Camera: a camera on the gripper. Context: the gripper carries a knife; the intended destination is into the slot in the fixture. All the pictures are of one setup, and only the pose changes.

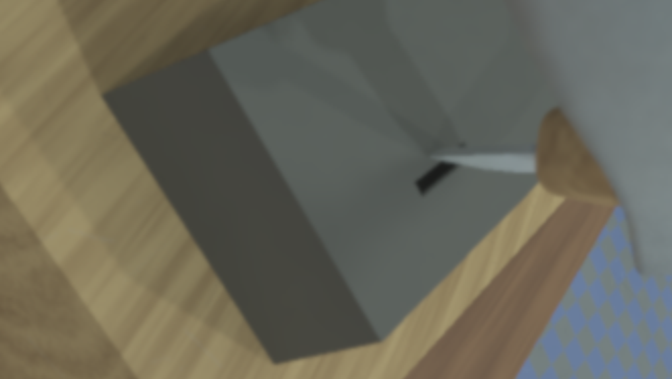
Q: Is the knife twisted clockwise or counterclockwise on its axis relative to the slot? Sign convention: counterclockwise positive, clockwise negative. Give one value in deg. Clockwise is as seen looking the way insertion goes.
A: -38
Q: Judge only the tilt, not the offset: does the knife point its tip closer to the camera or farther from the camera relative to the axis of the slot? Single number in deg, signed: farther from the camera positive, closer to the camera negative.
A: 18
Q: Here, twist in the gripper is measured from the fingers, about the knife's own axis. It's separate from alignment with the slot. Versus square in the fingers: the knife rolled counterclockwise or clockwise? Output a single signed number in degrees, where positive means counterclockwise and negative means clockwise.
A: 12
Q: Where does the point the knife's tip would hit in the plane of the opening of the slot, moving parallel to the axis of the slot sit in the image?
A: (450, 163)

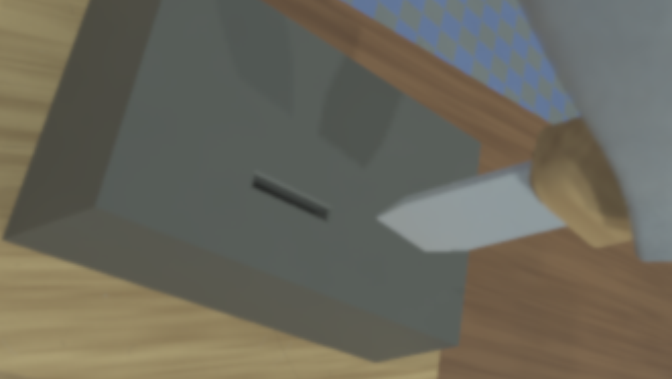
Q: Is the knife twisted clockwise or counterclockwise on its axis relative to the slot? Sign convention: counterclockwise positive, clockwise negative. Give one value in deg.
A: -8
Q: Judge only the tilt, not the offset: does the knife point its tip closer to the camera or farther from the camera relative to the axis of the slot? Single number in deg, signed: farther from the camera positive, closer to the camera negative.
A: 0
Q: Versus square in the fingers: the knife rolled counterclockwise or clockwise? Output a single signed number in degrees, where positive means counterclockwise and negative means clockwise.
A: -8
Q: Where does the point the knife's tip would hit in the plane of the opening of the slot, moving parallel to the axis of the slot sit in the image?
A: (294, 263)

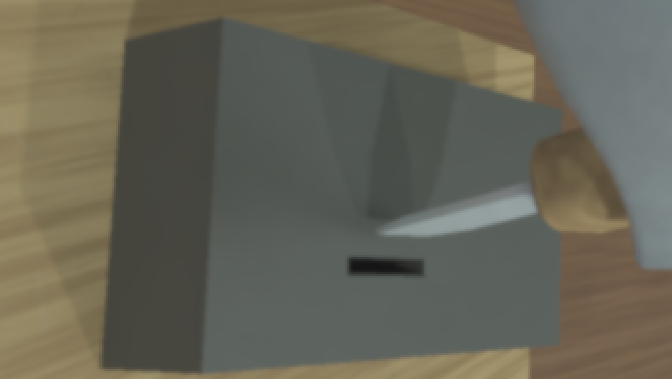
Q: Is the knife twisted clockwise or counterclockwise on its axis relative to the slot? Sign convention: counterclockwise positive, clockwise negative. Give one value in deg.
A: 2
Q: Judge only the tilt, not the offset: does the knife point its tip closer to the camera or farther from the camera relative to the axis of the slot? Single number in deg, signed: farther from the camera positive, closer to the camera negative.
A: -3
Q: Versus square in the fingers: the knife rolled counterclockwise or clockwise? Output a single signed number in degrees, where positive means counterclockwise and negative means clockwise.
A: 19
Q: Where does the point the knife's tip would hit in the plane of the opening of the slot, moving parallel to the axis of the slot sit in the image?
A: (392, 233)
